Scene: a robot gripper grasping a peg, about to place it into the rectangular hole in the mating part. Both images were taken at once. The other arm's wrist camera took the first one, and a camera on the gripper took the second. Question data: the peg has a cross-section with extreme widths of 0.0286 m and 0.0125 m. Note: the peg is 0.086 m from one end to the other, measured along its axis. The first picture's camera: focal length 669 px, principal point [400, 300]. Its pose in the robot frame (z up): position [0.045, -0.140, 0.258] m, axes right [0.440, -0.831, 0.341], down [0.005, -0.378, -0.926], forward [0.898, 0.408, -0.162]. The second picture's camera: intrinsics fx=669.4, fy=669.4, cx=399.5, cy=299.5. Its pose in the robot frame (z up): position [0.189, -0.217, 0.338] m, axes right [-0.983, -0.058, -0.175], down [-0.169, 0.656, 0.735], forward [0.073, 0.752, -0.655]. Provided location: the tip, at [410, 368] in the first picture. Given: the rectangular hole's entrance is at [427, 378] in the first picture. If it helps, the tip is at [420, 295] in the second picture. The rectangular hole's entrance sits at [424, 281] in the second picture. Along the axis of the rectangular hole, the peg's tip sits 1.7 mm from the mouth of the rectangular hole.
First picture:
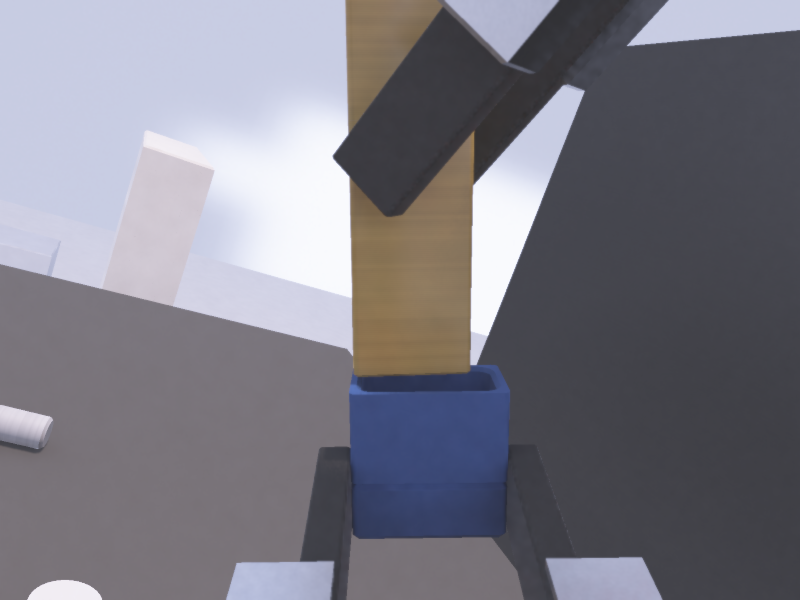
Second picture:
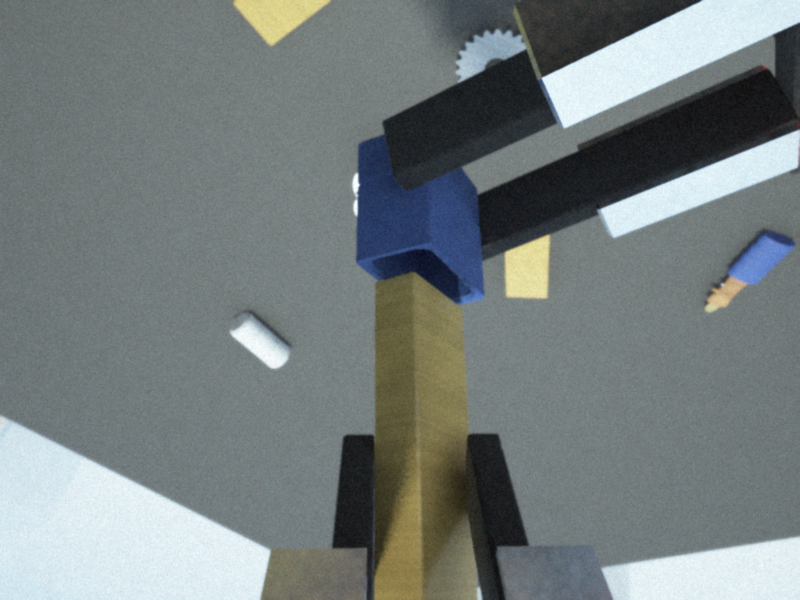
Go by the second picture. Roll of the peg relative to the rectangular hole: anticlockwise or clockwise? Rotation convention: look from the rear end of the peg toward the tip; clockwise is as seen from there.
Anticlockwise
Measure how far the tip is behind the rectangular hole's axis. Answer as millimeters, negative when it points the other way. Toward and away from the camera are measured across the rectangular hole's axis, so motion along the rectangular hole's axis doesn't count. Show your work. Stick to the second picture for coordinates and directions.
The second picture: tip at [420, 295], rectangular hole at [424, 281]
The first picture: tip at [410, 368], rectangular hole at [427, 378]
Let g be the gap along the axis, d the offset away from the second picture's camera, and s the offset to the right in the second picture
s ≈ -1.1 mm
In the second picture it looks 3.8 mm out along the axis: 0.9 g + 0.43 d = 3.8
In the first picture it looks -4.3 mm across the axis (right is positive): -0.93 d - 0.37 s = -4.3
Solving: g = 1.8 mm, d = 5.1 mm
Final answer: 5.1
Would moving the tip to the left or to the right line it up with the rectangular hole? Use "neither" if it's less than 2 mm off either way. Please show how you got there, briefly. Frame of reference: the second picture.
Tip at [420, 295], rectangular hole at [424, 281]
Gap along the axis ≈ 1.7 mm
Pushed straight in, it lands at [420, 289]
Its miss has a component of 4.0 px to the left
Scale that way ≈ 3.68 px/mm
Offset = 4.0 / 3.68 = 1.1 mm
Final answer: neither
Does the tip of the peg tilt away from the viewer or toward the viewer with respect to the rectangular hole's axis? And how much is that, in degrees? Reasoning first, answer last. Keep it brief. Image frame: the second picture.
If it were straight, the peg would be seen about 65° from end-on
It's seen about 65° from end-on
Its rear end leans 65 - 65 = 0°
Final answer: 0°
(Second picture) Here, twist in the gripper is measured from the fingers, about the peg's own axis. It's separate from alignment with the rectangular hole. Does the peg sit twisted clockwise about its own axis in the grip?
No
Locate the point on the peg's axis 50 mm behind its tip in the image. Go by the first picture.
[409, 164]
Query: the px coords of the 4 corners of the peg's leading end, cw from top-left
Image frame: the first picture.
[355, 363], [460, 359], [468, 373], [356, 377]
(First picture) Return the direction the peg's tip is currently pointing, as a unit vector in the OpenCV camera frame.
[0.01, 0.98, 0.21]
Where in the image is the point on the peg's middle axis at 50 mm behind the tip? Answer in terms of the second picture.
[425, 481]
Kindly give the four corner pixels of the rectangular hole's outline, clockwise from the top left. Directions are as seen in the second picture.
[367, 263], [426, 248], [474, 297], [422, 308]
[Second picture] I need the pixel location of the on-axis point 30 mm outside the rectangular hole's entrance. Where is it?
[427, 389]
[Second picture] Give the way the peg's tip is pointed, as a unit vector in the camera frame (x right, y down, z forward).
[-0.01, -0.91, 0.41]
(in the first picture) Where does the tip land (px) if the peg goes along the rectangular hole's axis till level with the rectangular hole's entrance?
[410, 374]
